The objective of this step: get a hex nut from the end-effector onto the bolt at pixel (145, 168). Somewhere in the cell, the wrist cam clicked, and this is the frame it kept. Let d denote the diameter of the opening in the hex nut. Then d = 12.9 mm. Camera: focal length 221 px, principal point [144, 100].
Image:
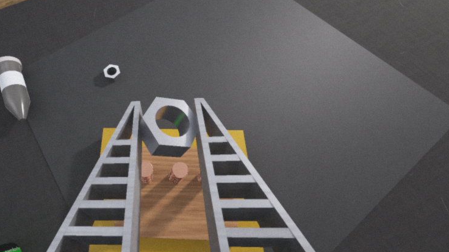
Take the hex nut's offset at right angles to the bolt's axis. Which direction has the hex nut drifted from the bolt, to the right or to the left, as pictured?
It has drifted to the right.

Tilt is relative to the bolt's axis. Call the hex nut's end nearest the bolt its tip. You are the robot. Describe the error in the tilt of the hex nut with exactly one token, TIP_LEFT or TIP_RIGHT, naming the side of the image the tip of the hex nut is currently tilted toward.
TIP_LEFT

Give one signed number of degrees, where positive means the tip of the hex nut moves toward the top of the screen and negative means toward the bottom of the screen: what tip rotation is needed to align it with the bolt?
9

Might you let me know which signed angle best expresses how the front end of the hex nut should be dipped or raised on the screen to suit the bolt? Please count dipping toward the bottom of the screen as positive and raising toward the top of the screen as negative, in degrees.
-9°

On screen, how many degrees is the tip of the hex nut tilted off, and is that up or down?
9°, down
